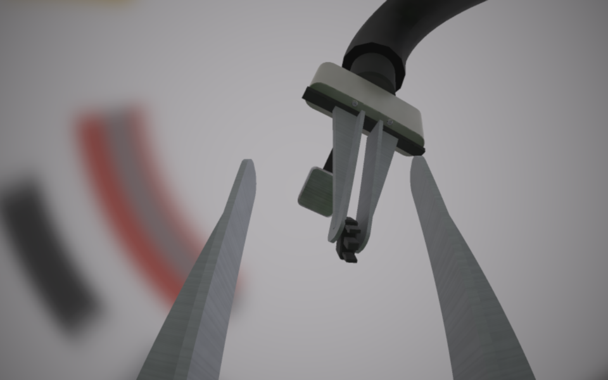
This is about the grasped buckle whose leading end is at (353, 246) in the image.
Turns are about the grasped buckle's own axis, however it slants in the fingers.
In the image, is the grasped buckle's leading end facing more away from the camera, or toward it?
Toward
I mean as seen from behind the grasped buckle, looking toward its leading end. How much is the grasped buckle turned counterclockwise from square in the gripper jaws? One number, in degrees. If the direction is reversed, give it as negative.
-20
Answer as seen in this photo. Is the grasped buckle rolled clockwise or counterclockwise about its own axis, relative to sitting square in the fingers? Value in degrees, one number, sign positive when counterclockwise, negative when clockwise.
20
